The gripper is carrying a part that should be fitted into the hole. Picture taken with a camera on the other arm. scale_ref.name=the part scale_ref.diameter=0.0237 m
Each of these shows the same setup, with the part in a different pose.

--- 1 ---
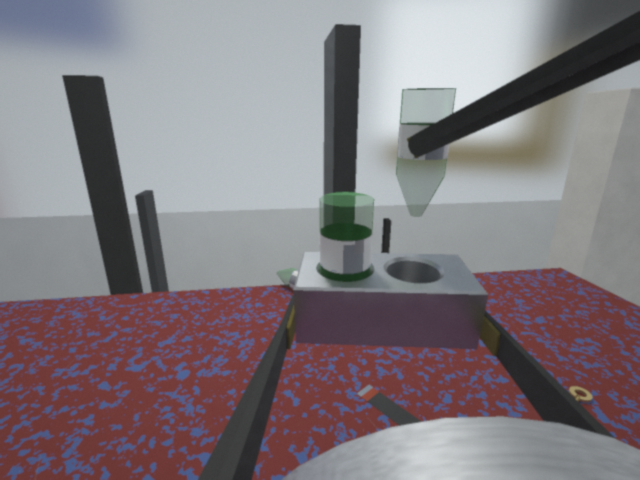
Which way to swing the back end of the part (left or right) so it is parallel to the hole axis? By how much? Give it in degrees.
0°
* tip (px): [415, 215]
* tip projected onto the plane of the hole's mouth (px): [412, 245]

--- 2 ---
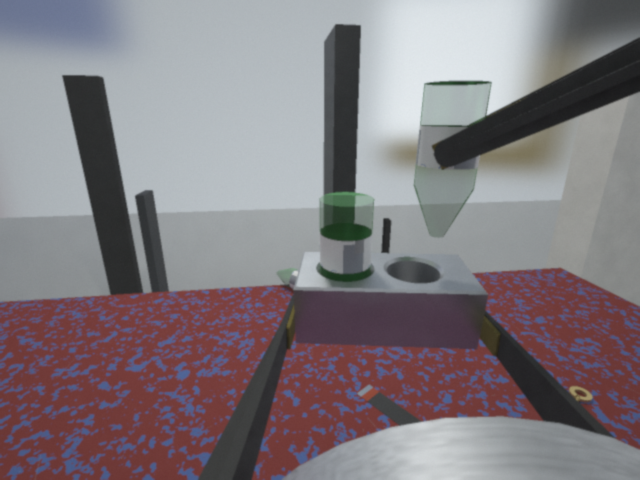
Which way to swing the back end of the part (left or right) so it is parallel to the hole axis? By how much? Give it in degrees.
0°
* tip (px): [436, 235]
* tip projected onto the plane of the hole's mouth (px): [431, 272]

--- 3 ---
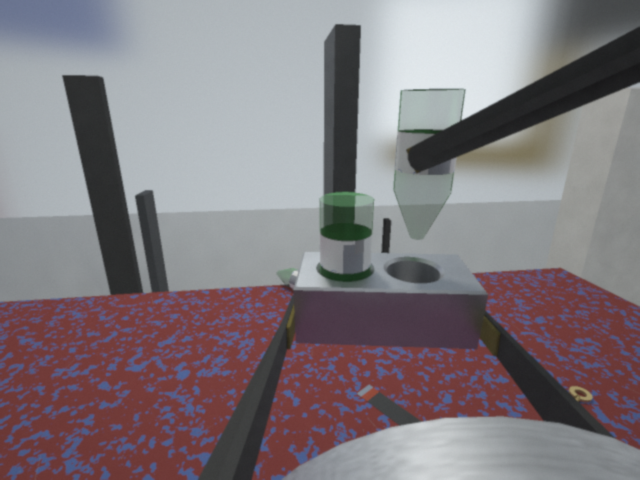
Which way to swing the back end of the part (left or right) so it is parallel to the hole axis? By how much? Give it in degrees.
0°
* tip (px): [416, 237]
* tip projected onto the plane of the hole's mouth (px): [413, 269]
